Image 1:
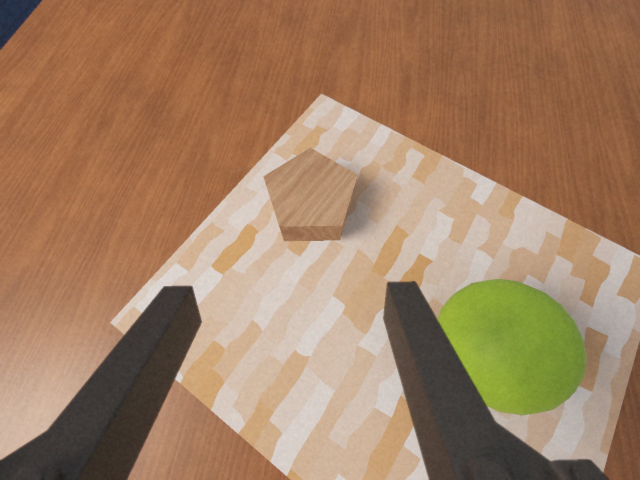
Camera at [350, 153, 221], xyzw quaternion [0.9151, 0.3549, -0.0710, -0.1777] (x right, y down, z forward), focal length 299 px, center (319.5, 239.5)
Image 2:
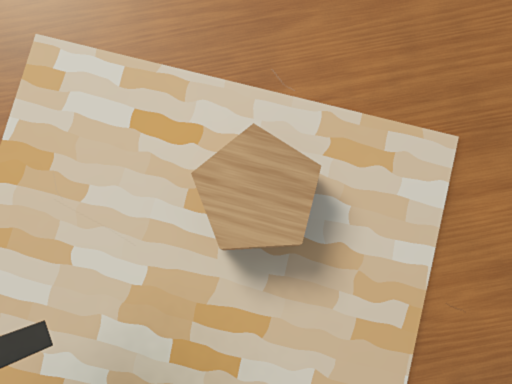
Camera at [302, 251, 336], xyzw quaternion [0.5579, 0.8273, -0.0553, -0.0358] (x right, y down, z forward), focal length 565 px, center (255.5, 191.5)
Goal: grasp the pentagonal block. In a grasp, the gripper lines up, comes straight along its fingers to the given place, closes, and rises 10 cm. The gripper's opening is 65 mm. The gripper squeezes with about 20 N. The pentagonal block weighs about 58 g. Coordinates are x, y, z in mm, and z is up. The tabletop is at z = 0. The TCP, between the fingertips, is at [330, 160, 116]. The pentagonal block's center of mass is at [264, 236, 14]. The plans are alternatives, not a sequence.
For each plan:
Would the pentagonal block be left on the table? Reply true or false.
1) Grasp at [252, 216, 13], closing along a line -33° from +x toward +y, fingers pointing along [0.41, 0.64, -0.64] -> false
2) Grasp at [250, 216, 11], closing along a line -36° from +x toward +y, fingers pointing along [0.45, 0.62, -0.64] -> false
